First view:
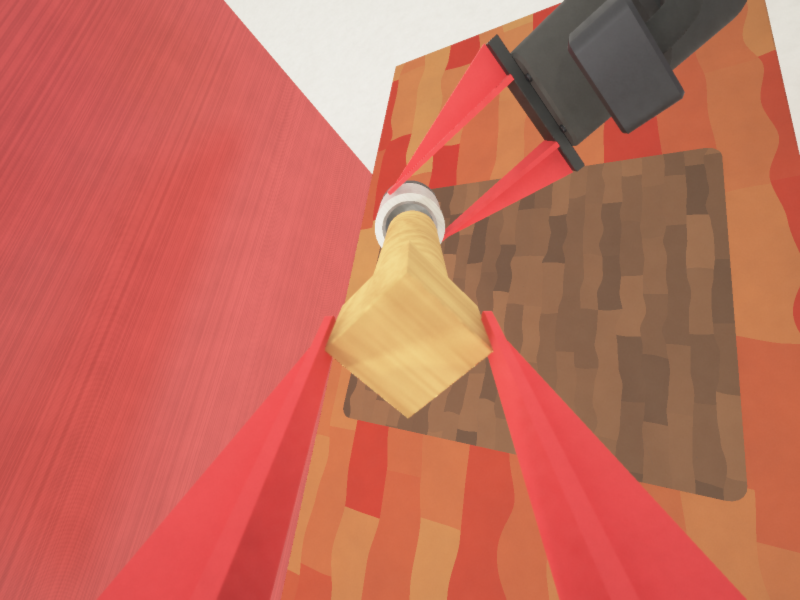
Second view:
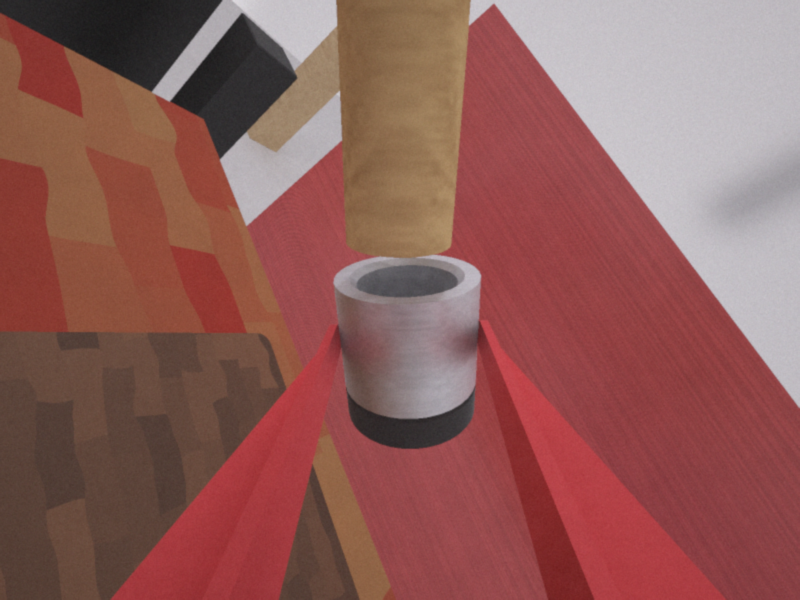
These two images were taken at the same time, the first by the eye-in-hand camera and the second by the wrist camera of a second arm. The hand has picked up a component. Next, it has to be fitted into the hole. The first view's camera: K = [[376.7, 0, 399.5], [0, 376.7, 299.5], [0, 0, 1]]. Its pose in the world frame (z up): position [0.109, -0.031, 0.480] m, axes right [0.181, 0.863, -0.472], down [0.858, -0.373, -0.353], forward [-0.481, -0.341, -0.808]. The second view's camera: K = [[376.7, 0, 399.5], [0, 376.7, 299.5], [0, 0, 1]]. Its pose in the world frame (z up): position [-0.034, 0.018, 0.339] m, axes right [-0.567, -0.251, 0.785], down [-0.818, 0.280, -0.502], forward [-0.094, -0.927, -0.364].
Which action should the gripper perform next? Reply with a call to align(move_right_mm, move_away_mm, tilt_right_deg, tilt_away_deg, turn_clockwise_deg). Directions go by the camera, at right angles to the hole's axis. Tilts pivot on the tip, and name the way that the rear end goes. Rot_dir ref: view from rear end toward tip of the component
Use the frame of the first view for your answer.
align(-1.3, -1.5, 1, 4, 0)
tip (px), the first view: (412, 236)
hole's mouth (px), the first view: (409, 228)
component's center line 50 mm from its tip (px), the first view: (411, 260)
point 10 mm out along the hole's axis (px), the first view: (409, 233)
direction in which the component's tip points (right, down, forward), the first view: [0.04, -0.39, 0.92]
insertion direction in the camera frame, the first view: [0.02, -0.45, 0.89]
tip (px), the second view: (398, 241)
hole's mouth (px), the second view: (406, 274)
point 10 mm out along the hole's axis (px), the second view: (405, 242)
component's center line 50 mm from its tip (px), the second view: (402, 32)
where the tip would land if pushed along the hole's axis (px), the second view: (400, 275)
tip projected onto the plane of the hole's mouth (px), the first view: (412, 231)
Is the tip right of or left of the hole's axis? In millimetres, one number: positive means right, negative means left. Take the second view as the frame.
-2.0
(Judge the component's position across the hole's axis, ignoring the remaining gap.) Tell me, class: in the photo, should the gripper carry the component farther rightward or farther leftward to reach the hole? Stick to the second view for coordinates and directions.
It should carry it farther rightward.
